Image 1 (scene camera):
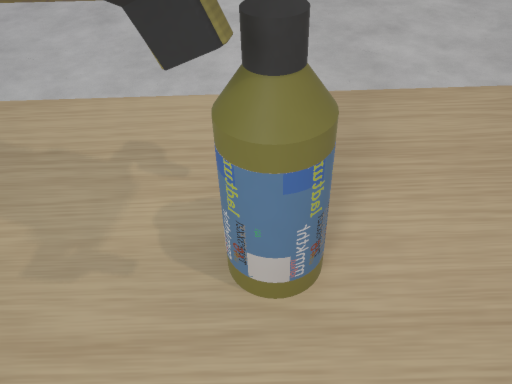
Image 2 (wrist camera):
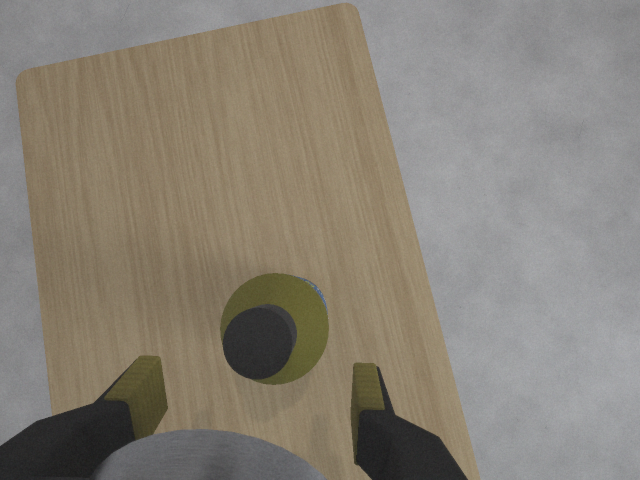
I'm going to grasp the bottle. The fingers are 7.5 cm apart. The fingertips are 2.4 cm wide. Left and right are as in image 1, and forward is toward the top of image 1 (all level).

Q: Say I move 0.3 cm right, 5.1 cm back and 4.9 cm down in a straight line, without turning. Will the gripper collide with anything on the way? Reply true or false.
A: true
